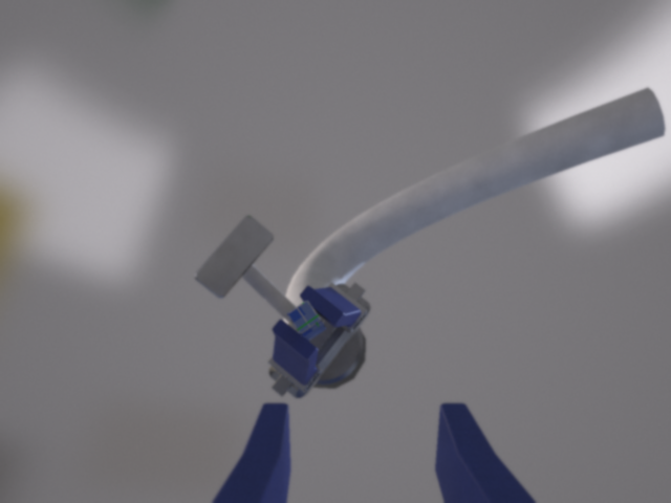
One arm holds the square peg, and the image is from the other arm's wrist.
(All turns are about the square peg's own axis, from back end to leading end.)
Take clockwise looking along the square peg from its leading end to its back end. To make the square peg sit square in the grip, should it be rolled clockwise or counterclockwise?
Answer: counterclockwise
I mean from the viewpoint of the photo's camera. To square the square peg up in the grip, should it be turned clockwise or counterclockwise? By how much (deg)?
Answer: counterclockwise, 17°
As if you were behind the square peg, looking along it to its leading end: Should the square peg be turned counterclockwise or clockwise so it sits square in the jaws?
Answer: clockwise
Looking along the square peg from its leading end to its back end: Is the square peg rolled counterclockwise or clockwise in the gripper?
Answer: clockwise
